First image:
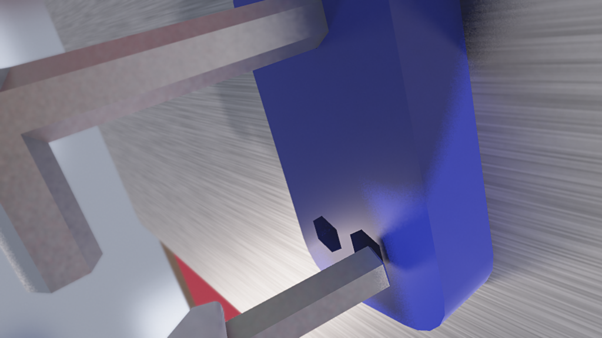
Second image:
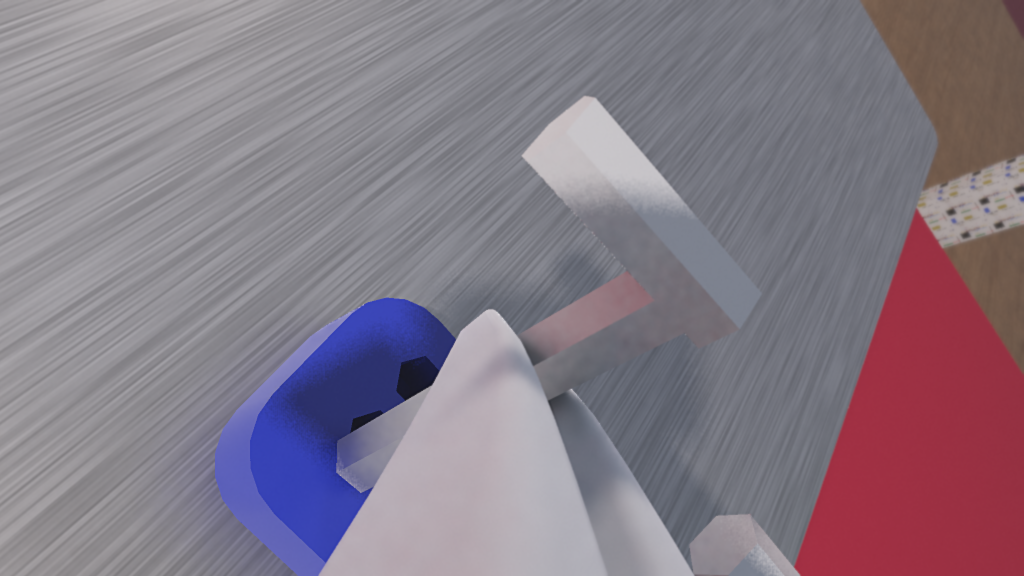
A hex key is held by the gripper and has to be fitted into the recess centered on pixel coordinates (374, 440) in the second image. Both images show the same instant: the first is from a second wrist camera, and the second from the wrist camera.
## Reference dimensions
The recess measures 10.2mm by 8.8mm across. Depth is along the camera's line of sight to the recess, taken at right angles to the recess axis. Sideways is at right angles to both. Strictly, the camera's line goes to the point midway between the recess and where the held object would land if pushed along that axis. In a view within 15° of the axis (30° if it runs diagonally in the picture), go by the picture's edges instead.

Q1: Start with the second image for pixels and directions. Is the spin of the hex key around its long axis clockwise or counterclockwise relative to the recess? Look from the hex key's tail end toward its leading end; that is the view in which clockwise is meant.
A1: Counterclockwise
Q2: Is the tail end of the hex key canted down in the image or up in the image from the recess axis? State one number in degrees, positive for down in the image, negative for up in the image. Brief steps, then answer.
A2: Leading end at x=358, y=462
50 mm back along its center line: x=605, y=329
If it were straight, that would be at x=579, y=416
The difference has a component of 80.8 px up in the image
At about 9.25 px/mm, that's 80.8 / 9.25 = 8.7 mm
Its tail end leans asin(8.7 / 50) = 10° that way, so its leading end points down in the image
Answer: -10
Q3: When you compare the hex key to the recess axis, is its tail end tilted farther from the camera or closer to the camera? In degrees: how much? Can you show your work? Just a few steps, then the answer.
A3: Leading end at x=358, y=462
50 mm back along its center line: x=605, y=329
If it were straight, that would be at x=579, y=416
The difference has a component of 56.0 px farther from the camera
At about 6.45 px/mm, that's 56.0 / 6.45 = 8.7 mm
Its tail end leans asin(8.7 / 50) = 10° that way, so its leading end points closer to the camera
Answer: 10° farther
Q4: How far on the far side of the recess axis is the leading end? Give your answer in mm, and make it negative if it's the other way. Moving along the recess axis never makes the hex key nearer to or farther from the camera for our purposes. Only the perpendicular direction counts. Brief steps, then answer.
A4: The second image: leading end at x=358, y=462, recess at x=374, y=440
The first image: leading end at x=377, y=265, recess at x=366, y=249
Let g be the gap along the axis, d the offset away from the second image's camera, and s the offset downward in the second image
s ≈ 2.7 mm
In the second image it looks -2.9 mm out along the axis: 0.47 g + 0.88 d - 0.02 s = -2.9
In the first image it looks 0.1 mm out along the axis: 0.85 g + 0.14 d - 0.5 s = 0.1
Solving: g = 2.5 mm, d = -4.5 mm
Answer: -4.5
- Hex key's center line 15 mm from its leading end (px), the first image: x=312, y=301
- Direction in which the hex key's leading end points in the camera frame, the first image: [0.88, -0.40, 0.27]
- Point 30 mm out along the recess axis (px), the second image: x=482, y=414
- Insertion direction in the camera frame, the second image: [-0.61, 0.27, 0.74]
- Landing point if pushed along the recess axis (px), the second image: x=351, y=463
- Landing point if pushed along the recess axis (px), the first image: x=385, y=259
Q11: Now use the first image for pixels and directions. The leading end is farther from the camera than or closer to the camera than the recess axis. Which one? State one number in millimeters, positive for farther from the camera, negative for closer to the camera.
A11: -3.7
